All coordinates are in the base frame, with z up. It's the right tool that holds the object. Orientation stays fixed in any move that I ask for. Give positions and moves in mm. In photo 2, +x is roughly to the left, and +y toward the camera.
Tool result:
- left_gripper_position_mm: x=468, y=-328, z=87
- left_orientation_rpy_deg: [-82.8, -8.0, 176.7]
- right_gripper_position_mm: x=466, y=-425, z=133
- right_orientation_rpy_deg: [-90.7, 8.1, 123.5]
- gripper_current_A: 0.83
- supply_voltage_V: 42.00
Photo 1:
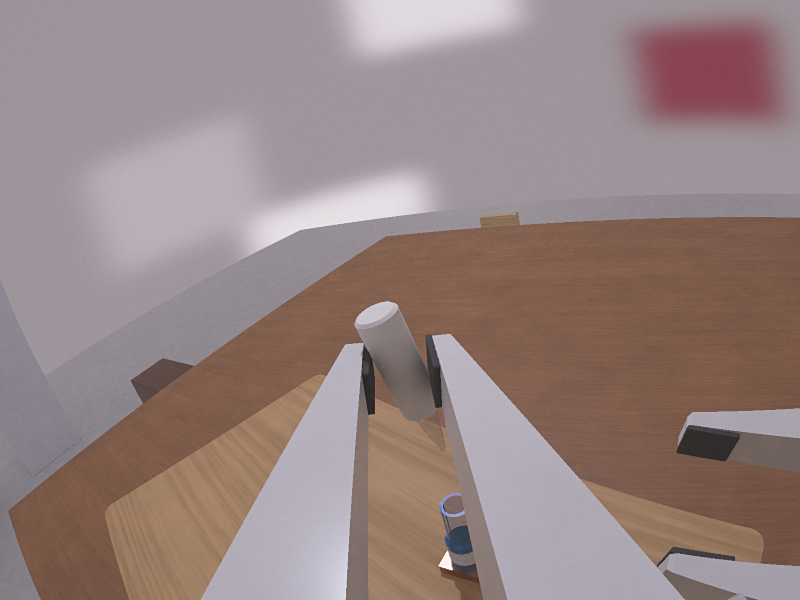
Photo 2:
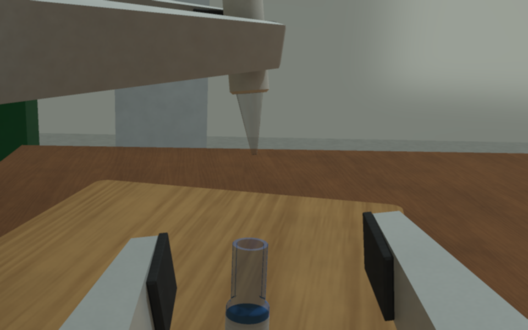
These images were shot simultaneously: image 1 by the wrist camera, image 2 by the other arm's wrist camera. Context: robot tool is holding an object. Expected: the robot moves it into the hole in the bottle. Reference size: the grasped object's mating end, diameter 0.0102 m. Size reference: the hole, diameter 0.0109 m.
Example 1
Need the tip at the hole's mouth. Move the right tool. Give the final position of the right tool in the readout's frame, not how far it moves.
x=466, y=-426, z=97
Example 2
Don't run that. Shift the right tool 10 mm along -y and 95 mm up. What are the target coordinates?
x=466, y=-435, z=228
